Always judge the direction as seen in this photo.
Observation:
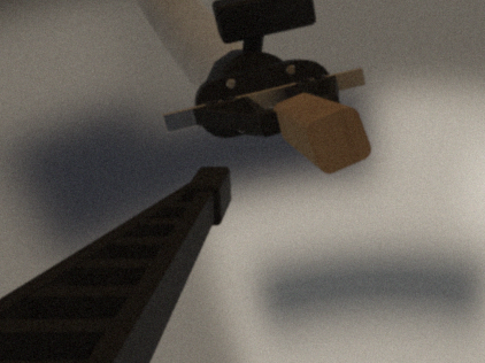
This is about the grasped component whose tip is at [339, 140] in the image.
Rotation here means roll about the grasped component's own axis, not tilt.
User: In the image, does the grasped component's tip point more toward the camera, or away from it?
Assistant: toward
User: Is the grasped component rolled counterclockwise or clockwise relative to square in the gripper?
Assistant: counterclockwise
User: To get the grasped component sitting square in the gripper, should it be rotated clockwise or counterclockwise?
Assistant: clockwise
